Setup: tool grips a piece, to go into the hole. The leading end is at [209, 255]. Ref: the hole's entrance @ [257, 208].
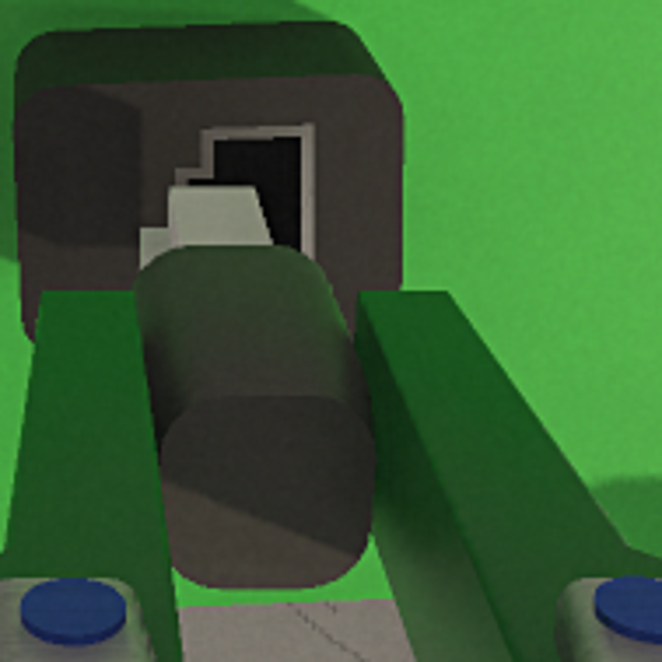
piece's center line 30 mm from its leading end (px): [252, 437]
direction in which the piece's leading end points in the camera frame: [-0.02, -0.28, 0.96]
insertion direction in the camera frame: [-0.02, -0.27, 0.96]
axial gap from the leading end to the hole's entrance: 7.9 mm
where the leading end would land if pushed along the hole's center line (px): [200, 220]
